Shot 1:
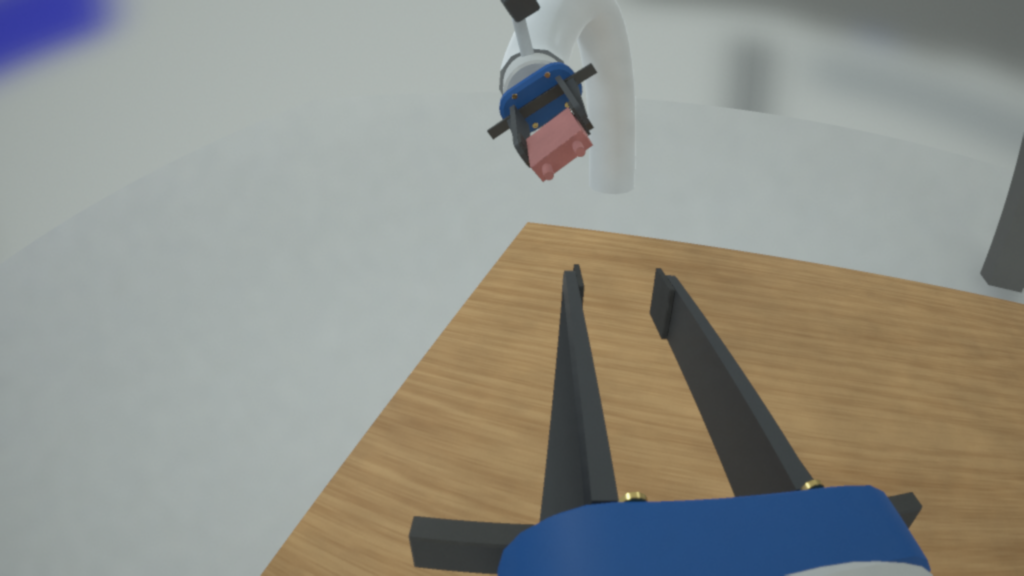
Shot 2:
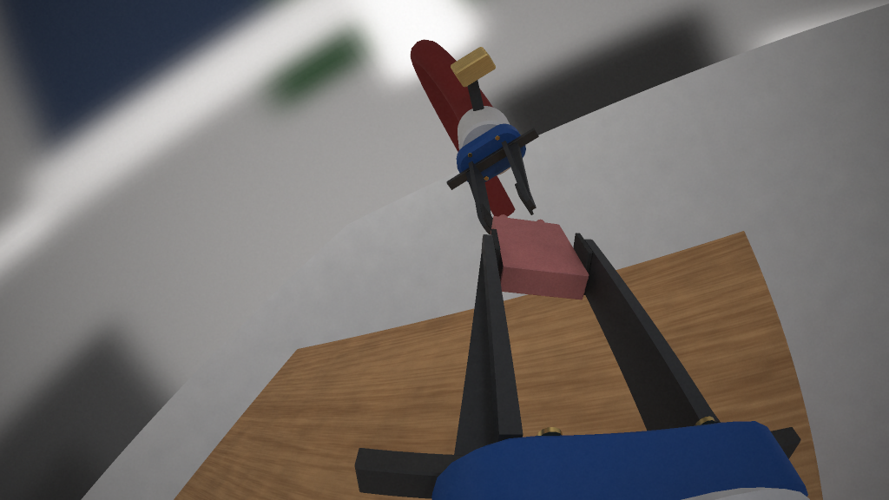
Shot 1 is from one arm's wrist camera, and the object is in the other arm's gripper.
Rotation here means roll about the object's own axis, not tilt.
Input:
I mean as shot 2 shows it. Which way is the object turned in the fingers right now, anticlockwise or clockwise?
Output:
Clockwise
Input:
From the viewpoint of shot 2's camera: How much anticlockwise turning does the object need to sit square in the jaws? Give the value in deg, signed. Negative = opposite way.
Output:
5
